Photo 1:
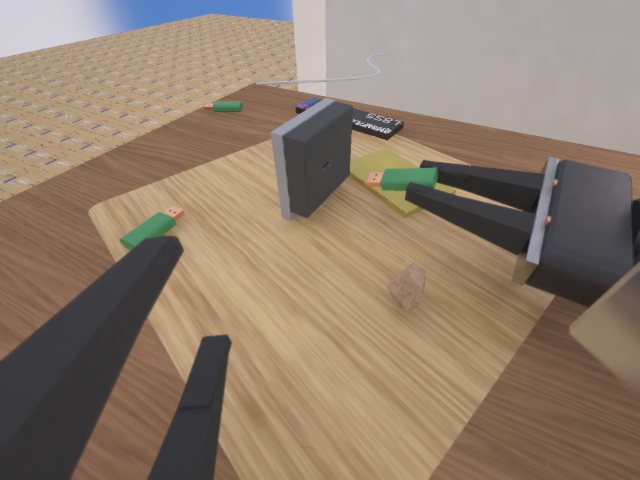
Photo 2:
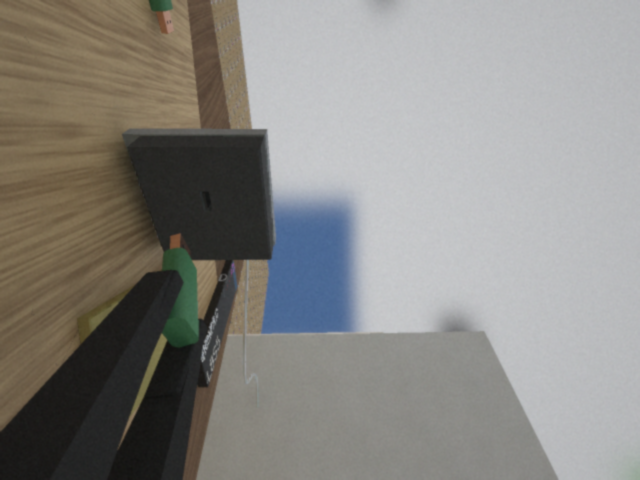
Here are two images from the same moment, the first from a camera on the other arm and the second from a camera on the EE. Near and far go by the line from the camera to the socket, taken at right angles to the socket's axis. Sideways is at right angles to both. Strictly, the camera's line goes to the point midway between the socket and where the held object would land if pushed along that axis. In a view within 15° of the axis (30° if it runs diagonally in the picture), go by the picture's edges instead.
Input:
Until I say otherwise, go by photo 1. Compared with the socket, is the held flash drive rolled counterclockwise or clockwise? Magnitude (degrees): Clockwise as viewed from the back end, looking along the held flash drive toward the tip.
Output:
counterclockwise, 7.8°
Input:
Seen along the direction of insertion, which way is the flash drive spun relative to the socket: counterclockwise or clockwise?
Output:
It's spun counterclockwise.
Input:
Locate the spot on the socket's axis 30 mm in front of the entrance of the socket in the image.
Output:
x=362, y=175
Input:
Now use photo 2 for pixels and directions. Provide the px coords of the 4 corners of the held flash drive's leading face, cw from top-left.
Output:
x=170, y=235, x=180, y=233, x=190, y=251, x=181, y=254
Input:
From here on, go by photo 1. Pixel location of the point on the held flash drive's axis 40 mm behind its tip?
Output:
x=423, y=179
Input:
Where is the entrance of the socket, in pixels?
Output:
x=327, y=164
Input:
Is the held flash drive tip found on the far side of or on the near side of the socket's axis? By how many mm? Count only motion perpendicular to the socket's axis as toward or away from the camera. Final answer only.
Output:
far side, 4 mm
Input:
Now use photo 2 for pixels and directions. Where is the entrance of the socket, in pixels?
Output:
x=206, y=201
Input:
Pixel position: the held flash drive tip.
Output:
x=180, y=243
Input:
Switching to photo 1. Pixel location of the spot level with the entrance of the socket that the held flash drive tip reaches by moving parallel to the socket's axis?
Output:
x=328, y=167
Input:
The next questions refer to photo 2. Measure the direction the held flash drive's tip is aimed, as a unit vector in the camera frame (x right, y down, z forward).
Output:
[-0.28, -0.65, 0.70]
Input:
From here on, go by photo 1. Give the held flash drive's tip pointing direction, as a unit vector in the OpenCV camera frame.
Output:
[-0.89, -0.08, 0.45]
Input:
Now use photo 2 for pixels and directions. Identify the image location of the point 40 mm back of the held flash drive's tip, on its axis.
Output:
x=179, y=315
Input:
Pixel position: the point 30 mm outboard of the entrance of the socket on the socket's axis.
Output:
x=190, y=234
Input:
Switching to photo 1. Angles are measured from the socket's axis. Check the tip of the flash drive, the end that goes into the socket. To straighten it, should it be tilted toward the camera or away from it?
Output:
Toward the camera
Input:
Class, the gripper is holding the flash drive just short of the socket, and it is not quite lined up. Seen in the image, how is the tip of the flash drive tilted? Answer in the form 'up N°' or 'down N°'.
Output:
down 15.5°
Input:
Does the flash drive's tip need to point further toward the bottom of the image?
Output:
No
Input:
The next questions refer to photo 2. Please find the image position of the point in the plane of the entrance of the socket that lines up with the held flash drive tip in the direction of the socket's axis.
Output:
x=200, y=205
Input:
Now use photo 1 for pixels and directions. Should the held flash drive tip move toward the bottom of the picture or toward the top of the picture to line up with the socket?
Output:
up
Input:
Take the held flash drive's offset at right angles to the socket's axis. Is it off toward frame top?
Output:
No
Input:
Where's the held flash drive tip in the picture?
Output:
x=368, y=179
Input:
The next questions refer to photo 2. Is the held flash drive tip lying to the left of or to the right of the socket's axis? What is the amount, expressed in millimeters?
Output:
left, 2 mm
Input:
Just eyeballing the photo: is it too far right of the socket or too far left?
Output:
It's too far left.
